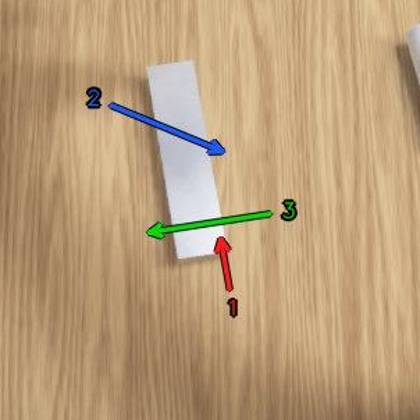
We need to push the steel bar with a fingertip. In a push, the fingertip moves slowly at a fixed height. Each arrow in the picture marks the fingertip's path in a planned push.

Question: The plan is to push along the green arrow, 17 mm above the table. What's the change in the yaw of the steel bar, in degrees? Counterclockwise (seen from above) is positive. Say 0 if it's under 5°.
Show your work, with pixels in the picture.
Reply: The push goes from (269, 213) to (149, 232).
In the picture, it goes mostly left.
The center of mass is at (185, 160).
The push's line passes below the center of mass.
Pushing left, below the center of mass, turns it clockwise.
Answer: -35
